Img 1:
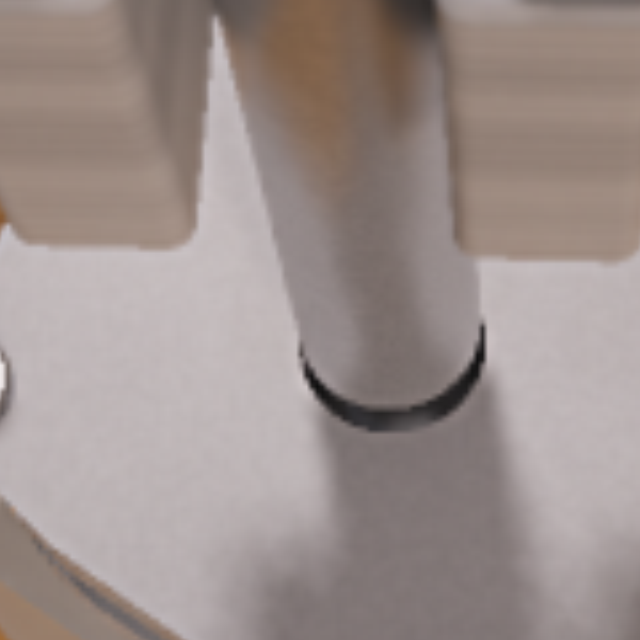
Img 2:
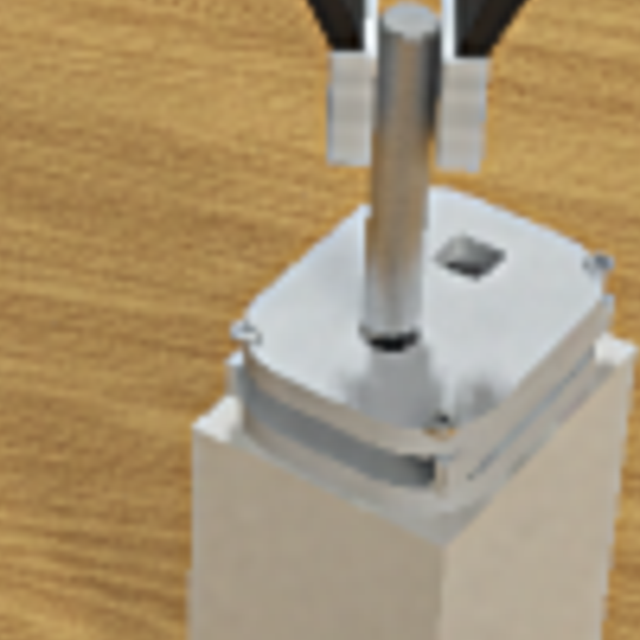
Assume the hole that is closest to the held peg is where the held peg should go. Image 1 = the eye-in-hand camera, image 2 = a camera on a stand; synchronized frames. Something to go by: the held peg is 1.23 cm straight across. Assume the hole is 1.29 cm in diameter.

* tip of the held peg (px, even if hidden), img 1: (390, 326)
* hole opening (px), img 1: (392, 343)
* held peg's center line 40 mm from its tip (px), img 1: (351, 69)
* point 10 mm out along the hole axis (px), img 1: (384, 292)
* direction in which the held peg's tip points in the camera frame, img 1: [0.05, 0.37, 0.93]
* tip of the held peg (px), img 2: (390, 318)
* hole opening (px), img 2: (389, 331)
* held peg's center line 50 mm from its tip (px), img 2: (403, 119)
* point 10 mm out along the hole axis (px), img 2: (392, 293)
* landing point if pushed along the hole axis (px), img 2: (389, 331)
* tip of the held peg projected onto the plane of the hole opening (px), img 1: (392, 342)
